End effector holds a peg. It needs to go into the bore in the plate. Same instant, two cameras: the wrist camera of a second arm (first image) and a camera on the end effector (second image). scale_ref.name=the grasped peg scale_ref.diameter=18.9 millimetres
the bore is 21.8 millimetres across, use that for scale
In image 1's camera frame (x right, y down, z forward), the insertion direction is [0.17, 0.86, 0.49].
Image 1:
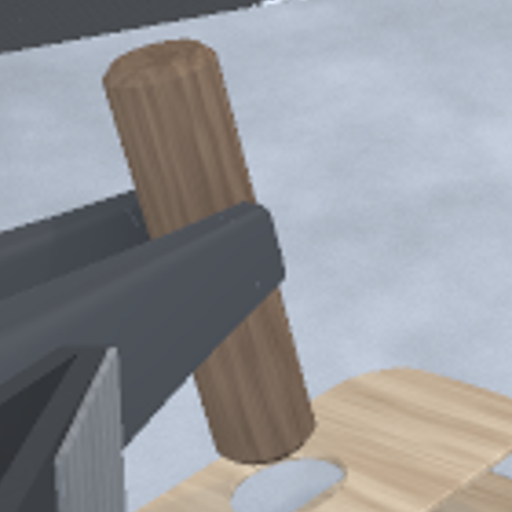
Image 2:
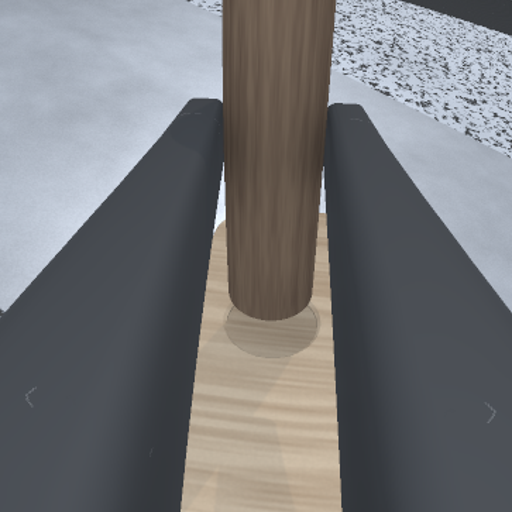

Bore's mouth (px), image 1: (285, 484)
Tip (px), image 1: (268, 443)
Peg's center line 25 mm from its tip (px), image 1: (233, 323)
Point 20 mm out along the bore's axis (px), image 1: (260, 392)
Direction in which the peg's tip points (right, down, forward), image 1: [0.18, 0.85, 0.49]
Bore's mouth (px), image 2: (272, 320)
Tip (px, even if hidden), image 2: (270, 295)
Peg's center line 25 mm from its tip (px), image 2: (272, 209)
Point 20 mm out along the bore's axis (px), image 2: (273, 259)
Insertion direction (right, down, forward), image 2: [-0.06, 0.86, 0.50]
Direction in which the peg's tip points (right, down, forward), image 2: [-0.05, 0.86, 0.51]
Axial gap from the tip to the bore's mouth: 9.6 mm
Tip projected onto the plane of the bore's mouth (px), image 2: (269, 323)
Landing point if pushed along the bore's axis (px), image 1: (280, 486)
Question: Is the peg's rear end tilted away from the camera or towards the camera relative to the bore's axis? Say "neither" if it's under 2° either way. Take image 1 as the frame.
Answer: neither
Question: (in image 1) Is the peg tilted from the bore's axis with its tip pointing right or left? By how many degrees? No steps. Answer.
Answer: 1° right
